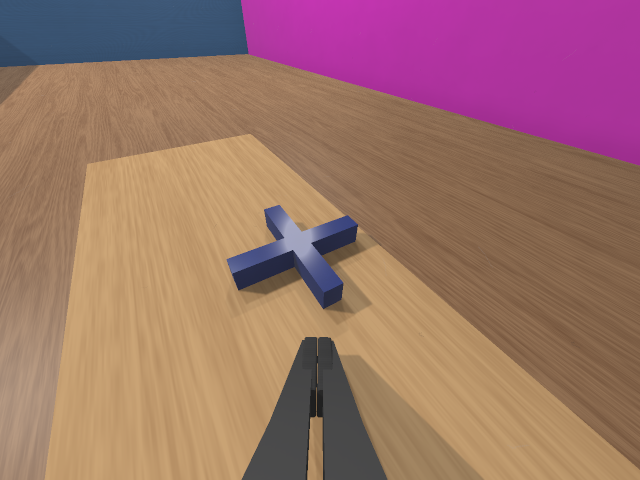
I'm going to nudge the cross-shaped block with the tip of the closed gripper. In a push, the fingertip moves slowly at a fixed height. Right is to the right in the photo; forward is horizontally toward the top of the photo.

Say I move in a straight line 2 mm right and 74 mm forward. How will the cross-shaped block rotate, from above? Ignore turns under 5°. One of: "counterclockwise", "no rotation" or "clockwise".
counterclockwise

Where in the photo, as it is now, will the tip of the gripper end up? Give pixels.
(320, 254)

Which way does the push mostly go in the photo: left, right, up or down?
up
